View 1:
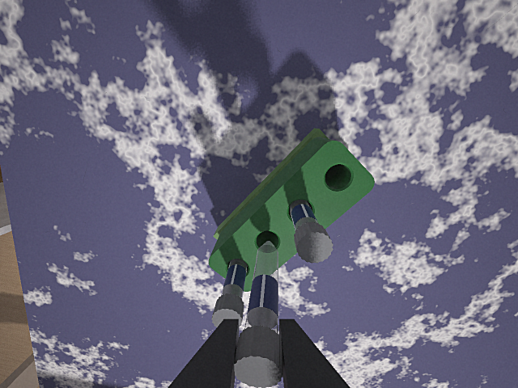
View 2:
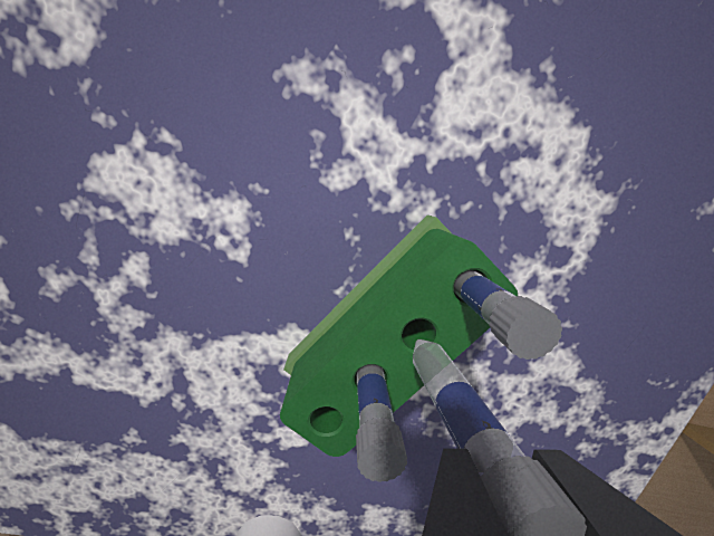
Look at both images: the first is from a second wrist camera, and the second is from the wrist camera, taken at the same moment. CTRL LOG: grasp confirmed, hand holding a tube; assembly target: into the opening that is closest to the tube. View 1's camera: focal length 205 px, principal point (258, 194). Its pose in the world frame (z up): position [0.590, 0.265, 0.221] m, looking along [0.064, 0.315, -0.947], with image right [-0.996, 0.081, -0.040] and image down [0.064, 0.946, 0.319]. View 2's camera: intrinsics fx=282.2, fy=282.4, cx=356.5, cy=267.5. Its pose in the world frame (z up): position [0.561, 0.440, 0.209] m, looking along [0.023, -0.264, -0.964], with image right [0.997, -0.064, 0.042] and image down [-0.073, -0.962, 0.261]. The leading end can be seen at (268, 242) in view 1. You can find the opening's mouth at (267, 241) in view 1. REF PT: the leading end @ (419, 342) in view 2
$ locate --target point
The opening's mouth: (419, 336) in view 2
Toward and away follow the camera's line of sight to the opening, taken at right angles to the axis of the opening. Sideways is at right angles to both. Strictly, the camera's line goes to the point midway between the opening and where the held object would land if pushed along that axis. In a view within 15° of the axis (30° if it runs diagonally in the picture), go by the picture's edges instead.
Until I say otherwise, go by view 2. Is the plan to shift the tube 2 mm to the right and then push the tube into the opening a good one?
Not yet. Tilt the tube's rear end 4° to the left, pivoting on its leading end. Then make that move, and push it straight in.
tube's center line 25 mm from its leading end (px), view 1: (267, 262)
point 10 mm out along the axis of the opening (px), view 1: (267, 248)
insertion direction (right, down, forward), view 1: [0.04, -0.32, 0.95]
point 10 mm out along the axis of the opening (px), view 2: (424, 345)
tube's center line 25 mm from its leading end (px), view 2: (436, 369)
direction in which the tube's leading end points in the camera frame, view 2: [-0.10, -0.23, 0.97]
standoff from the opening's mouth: 4 mm
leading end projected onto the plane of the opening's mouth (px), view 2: (417, 338)
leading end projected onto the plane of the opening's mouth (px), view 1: (268, 240)

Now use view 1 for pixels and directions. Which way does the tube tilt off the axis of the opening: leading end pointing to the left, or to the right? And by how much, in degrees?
3° right

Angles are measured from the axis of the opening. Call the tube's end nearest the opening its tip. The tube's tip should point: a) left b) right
a
